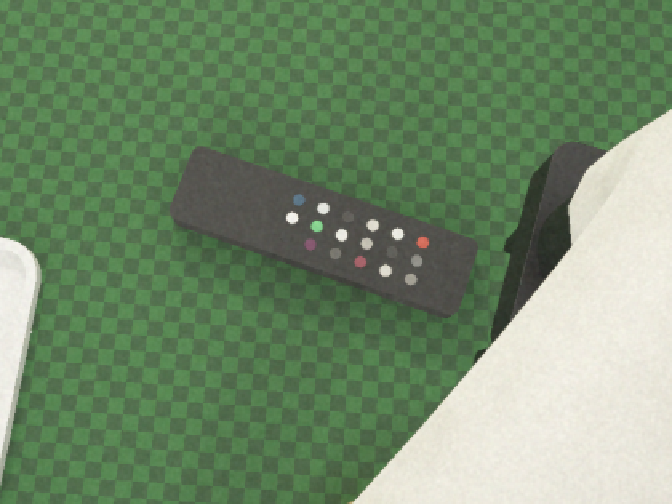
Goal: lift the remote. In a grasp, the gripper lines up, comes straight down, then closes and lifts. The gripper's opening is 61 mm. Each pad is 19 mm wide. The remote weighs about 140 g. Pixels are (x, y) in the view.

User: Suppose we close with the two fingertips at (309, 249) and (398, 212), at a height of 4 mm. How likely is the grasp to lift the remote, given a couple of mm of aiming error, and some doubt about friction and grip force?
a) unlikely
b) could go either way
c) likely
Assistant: a
